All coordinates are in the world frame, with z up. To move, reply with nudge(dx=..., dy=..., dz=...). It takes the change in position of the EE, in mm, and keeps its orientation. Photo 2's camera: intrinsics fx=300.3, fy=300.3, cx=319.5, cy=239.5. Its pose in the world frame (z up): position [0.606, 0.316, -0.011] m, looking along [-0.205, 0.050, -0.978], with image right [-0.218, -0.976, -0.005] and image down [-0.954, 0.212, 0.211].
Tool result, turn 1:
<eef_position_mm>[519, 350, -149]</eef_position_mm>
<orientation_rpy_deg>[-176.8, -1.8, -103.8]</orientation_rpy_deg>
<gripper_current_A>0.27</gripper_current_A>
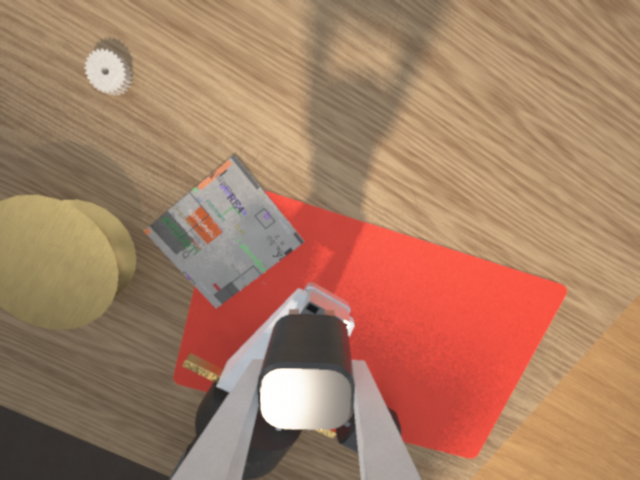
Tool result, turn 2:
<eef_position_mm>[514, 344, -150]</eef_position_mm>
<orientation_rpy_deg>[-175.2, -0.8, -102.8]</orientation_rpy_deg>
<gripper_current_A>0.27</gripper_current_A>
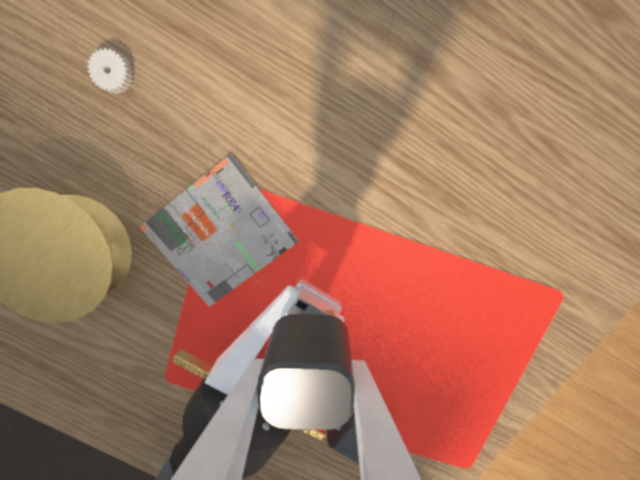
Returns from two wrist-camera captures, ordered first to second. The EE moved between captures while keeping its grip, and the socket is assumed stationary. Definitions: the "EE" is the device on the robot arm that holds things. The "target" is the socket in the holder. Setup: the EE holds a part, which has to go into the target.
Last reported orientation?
[-175.2, -0.8, -102.8]
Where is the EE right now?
[514, 344, -150]
